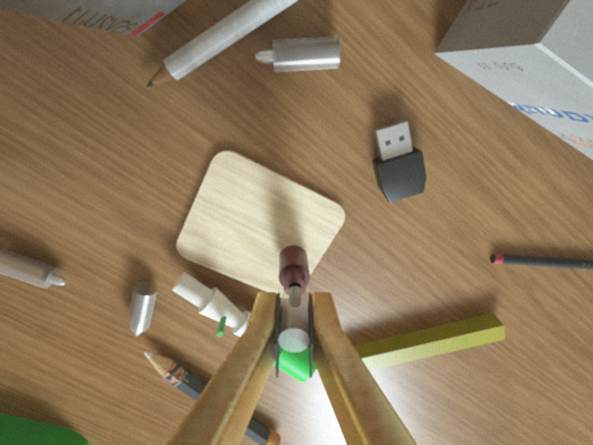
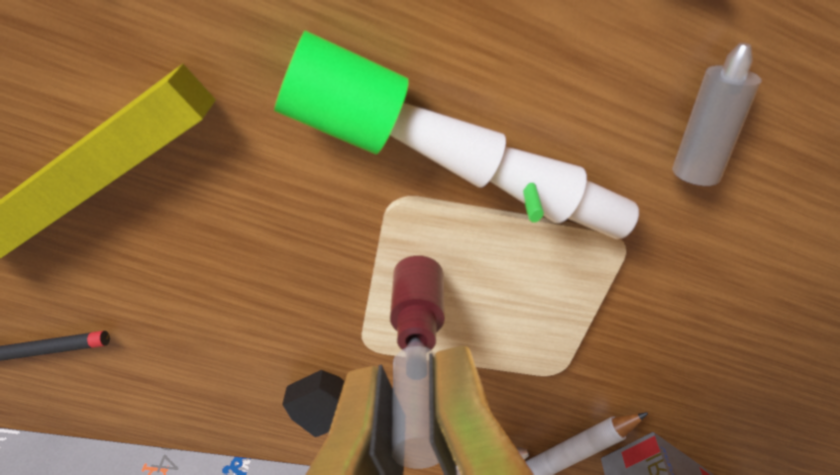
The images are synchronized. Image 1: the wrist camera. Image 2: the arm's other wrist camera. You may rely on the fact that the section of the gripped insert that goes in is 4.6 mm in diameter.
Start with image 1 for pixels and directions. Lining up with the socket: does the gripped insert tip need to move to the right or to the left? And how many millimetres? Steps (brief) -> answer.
Tip at x=295, y=288, socket at x=294, y=287
Gap along the axis ≈ 0.2 mm
Pushed straight in, it lands at x=295, y=287
Its miss has a component of 0.3 px to the right
Scale that way ≈ 2.55 px/mm
Offset = 0.3 / 2.55 = 0.1 mm
=> left, 0.1 mm
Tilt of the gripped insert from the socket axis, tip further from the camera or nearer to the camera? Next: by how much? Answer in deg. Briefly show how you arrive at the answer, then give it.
If it were straight, the gripped insert would be seen about 36° from end-on
It's seen about 35° from end-on
Its back end leans 36 - 35 = 1° nearer to the camera, so its tip points further from the camera
=> further, 1 degree
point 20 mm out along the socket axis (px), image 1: x=296, y=322
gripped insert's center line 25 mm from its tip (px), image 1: x=294, y=333
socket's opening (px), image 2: x=416, y=341
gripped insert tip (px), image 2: x=415, y=341
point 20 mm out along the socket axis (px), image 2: x=414, y=416
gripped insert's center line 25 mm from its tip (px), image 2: x=418, y=438
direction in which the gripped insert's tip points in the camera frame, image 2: [-0.02, -0.60, 0.80]
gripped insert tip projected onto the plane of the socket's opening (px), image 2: x=415, y=341
